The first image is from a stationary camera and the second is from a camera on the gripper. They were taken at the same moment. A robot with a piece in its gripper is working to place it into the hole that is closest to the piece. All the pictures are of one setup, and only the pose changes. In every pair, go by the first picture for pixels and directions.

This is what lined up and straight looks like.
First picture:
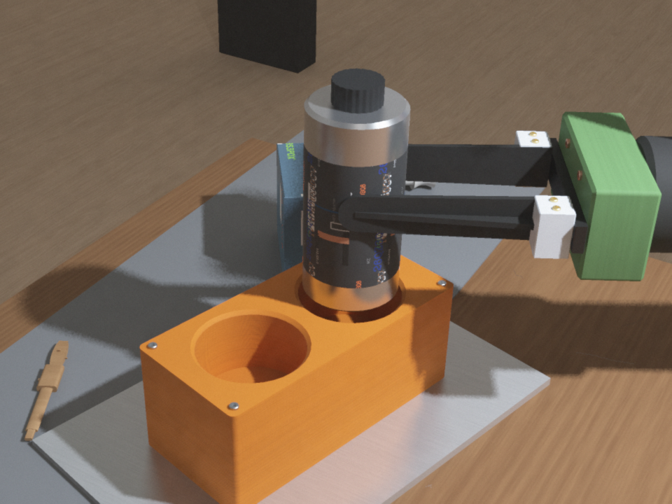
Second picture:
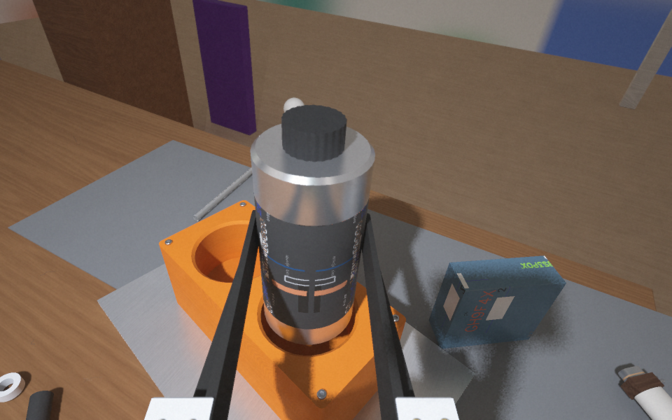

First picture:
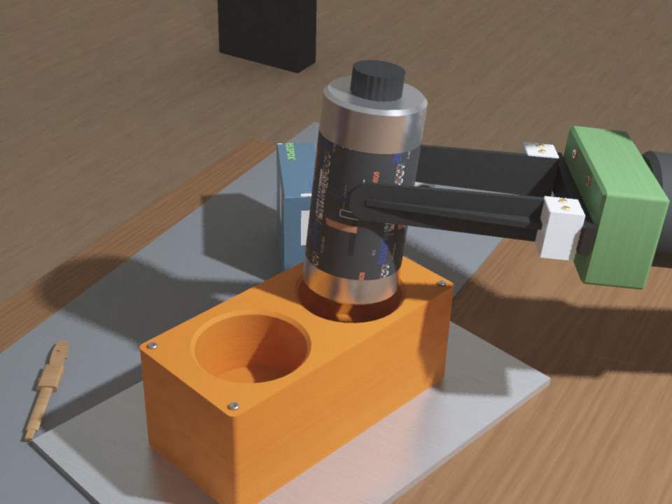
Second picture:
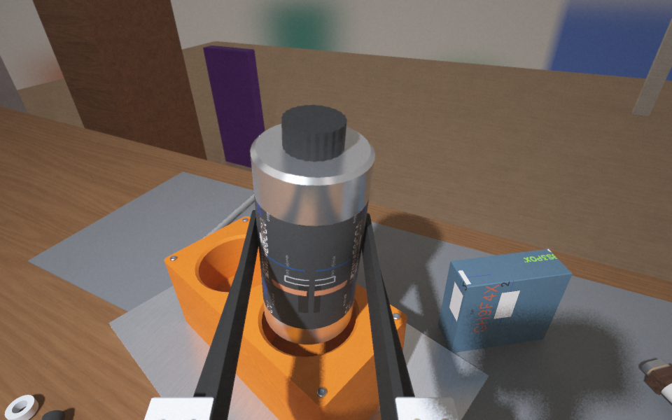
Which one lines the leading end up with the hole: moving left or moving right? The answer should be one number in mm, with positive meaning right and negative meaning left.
0.2
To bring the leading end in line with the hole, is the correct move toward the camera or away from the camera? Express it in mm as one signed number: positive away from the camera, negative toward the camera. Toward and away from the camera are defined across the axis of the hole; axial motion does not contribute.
-0.2
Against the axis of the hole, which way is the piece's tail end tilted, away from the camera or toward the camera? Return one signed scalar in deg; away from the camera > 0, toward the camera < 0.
5
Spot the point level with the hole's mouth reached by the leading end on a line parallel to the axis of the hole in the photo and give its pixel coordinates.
(349, 289)
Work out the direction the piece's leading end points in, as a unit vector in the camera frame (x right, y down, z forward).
[-0.11, 0.88, 0.47]

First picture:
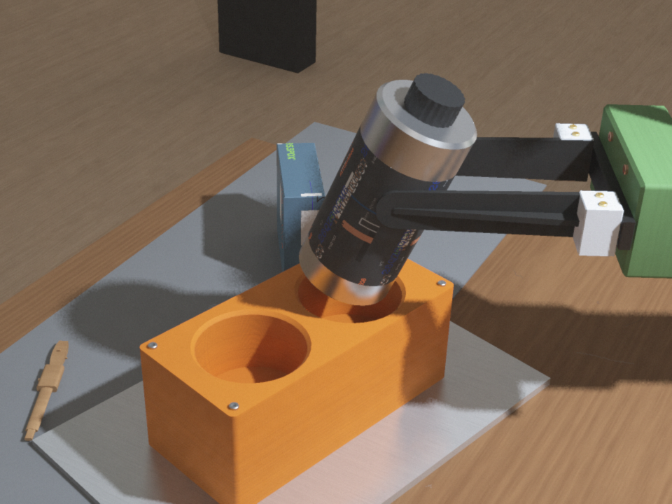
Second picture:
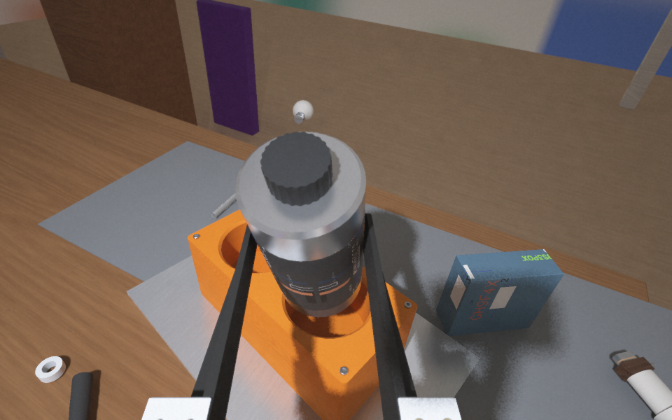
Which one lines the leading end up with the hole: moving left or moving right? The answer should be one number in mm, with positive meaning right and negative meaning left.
3.9
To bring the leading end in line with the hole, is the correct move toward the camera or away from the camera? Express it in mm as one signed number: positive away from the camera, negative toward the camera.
5.4
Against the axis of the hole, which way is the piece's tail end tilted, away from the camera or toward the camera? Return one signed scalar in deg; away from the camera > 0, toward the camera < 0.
-7
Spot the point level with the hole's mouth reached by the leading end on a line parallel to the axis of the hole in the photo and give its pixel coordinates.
(342, 295)
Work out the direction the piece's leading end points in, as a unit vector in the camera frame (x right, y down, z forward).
[-0.37, 0.71, 0.60]
